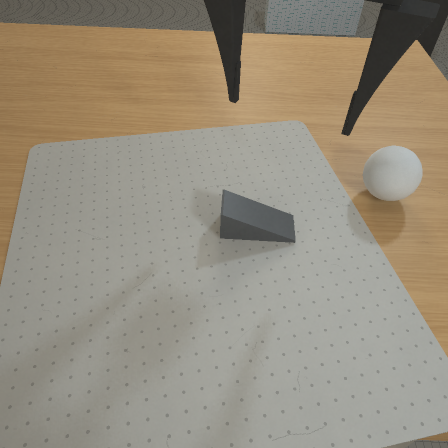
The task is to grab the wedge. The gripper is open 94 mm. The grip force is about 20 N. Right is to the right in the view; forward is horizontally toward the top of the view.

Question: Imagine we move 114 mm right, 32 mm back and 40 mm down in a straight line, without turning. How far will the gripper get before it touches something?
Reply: All the way
